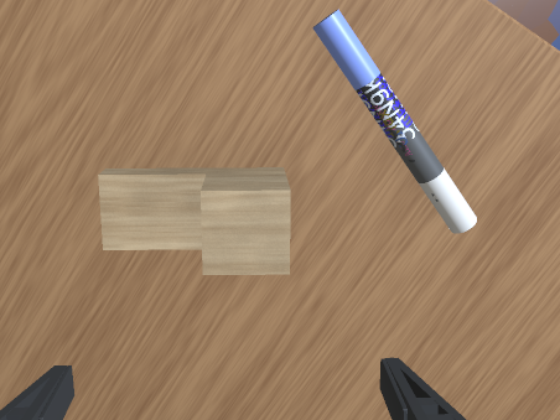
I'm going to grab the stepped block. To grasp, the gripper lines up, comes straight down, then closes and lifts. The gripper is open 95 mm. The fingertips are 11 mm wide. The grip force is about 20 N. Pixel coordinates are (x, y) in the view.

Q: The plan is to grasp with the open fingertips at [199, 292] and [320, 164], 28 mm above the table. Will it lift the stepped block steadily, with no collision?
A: No.
